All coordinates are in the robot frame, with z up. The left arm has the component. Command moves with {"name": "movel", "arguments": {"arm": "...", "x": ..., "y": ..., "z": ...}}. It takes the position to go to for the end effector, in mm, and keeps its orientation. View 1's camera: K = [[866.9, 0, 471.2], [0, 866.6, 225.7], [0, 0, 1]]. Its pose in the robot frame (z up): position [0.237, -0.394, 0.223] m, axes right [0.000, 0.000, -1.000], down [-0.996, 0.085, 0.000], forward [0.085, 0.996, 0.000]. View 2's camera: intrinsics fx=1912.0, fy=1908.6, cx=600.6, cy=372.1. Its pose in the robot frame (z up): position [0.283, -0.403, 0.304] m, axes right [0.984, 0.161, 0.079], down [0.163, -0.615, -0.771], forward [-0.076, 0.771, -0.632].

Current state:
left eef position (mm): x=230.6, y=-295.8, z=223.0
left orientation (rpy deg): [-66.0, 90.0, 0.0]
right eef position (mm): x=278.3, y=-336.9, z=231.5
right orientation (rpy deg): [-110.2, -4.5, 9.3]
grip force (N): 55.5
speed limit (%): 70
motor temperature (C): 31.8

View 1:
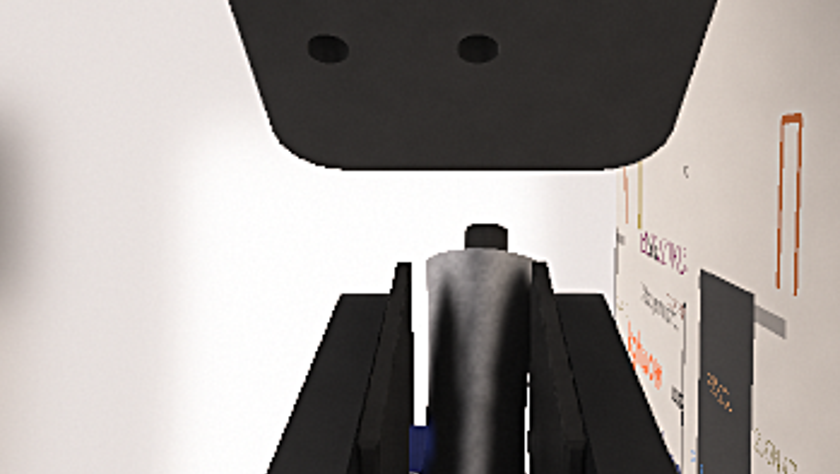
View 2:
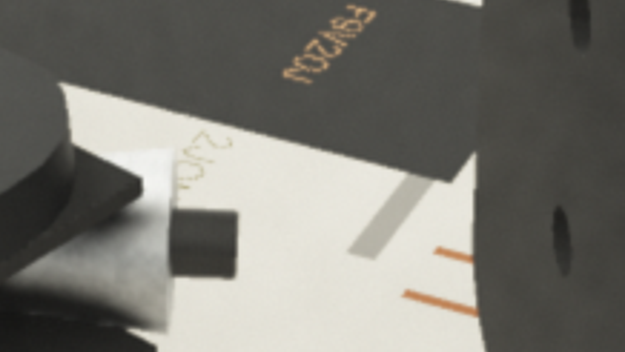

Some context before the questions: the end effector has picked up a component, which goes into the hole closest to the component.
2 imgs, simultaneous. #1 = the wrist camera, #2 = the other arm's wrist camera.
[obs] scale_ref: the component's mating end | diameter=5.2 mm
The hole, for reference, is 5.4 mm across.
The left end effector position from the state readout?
x=230.6, y=-295.8, z=223.0
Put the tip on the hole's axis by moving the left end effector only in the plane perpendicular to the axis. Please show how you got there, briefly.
Now at x=230.6, y=-295.8, z=223.0
Move by x=2.0, y=-4.3, z=1.0
x: 230.6 + 2.0 = 232.6
y: -295.8 - 4.3 = -300.1
z: 223.0 + 1.0 = 224.0
Answer: {"name": "movel", "arguments": {"arm": "left", "x": 232.6, "y": -300.1, "z": 224.0}}
